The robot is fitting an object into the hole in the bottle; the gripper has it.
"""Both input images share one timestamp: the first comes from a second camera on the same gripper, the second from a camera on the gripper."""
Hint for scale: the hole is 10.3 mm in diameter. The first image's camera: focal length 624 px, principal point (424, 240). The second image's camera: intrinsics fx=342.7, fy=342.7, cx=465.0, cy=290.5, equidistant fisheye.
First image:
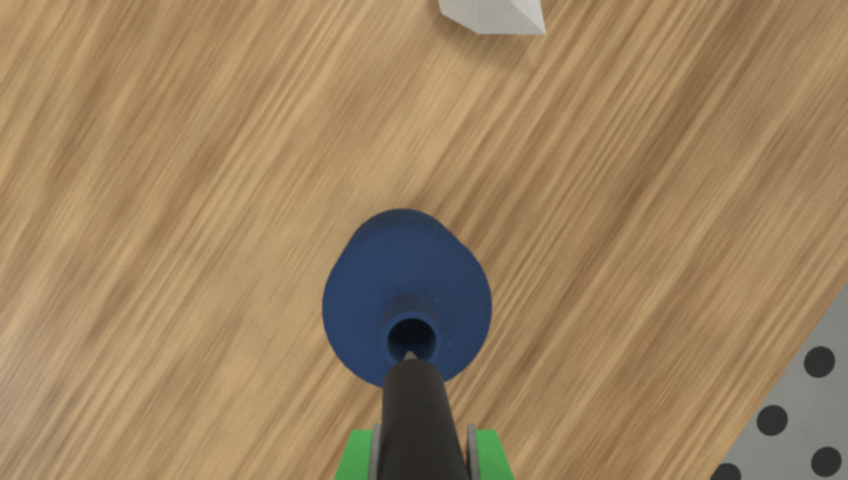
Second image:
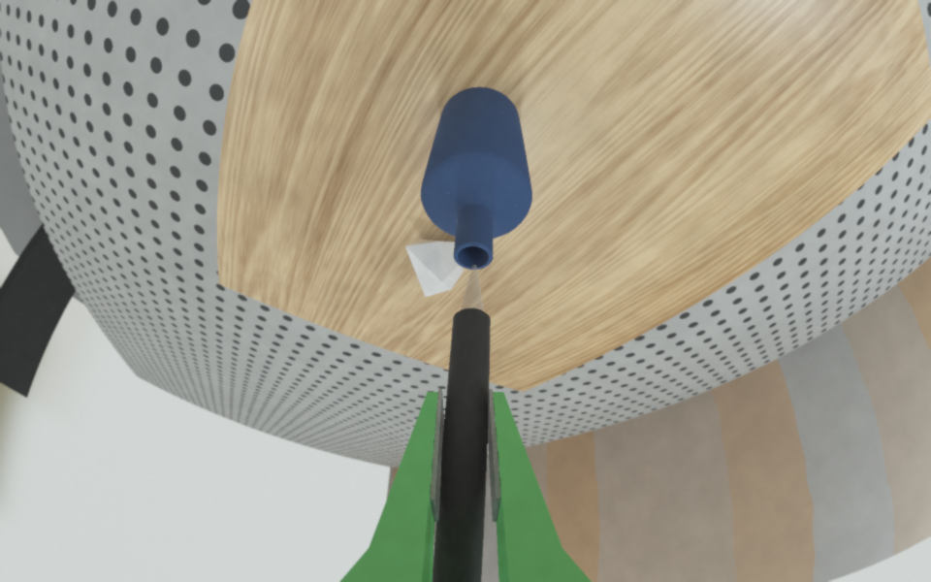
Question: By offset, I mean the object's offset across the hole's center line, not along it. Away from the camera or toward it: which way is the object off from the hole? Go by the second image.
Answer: toward

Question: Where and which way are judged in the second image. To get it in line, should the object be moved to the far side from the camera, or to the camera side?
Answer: To the far side from the camera, 1 mm.
